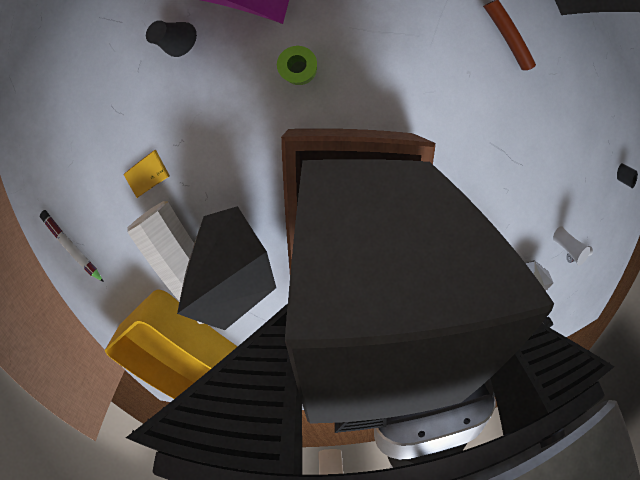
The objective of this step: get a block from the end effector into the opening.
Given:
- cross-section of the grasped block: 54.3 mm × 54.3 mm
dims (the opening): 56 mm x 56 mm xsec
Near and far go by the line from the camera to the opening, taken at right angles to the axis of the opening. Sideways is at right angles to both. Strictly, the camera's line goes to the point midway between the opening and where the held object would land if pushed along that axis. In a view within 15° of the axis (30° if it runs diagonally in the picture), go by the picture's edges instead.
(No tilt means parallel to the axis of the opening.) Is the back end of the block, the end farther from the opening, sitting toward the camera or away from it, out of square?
Away from it
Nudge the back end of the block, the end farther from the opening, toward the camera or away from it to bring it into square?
Toward the camera
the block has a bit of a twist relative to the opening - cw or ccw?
ccw
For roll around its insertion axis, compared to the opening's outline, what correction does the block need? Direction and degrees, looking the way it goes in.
Clockwise 2°
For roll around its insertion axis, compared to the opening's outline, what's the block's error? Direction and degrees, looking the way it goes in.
Counterclockwise 2°
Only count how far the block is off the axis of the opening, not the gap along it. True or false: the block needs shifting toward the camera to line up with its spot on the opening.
True
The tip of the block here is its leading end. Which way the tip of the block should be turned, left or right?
It should be turned to the left.
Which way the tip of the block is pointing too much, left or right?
It points too much to the right.
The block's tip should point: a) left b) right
a
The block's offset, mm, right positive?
2.6 mm
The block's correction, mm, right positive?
-2.6 mm
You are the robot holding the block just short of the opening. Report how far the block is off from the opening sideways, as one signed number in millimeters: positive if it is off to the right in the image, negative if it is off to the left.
+2.6 mm
